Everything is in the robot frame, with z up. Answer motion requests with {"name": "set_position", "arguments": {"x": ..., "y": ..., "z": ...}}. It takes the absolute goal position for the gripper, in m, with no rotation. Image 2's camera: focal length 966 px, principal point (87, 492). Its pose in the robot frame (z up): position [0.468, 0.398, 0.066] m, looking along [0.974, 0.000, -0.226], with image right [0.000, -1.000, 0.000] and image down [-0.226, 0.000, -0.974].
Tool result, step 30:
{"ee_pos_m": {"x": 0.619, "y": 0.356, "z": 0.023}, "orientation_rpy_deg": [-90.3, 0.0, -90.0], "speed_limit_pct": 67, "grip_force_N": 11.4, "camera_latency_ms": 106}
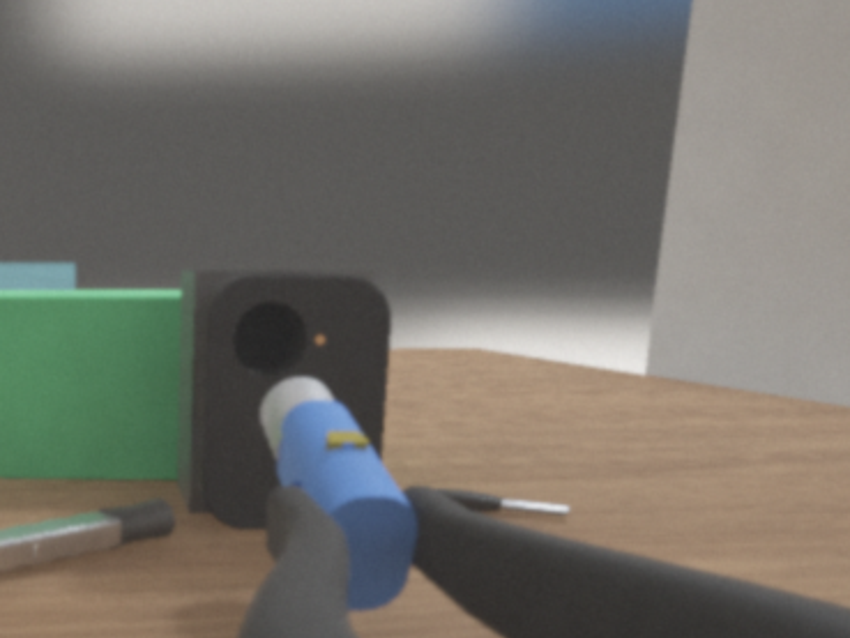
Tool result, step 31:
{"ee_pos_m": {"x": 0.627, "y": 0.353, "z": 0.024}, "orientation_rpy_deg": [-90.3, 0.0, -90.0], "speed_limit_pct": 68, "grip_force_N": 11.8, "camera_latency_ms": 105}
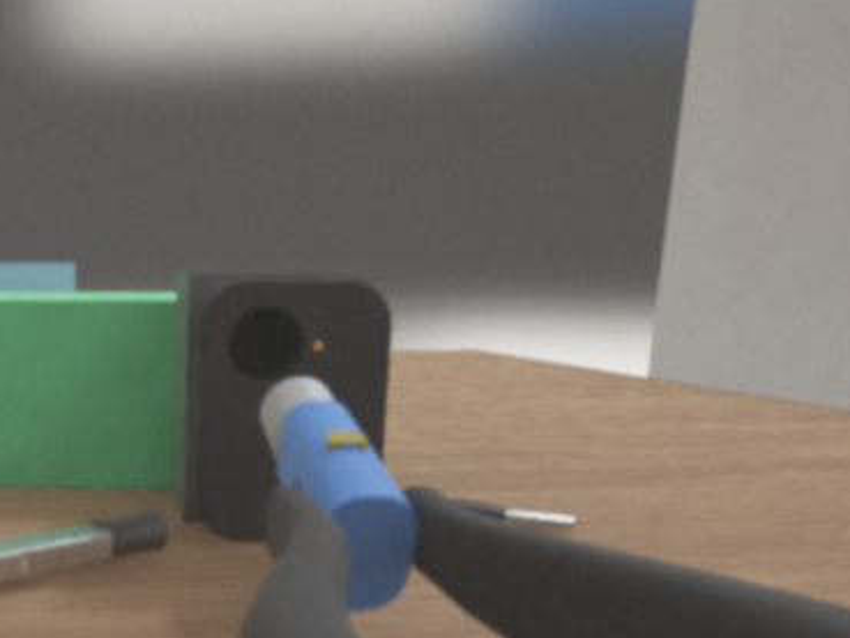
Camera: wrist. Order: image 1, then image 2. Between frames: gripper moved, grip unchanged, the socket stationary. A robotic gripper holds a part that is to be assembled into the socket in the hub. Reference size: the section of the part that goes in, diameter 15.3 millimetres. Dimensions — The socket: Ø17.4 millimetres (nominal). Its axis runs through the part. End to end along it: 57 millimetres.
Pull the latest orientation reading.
[-90.3, 0.0, -90.0]

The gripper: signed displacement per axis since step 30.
{"x": 0.008, "y": -0.003, "z": 0.001}
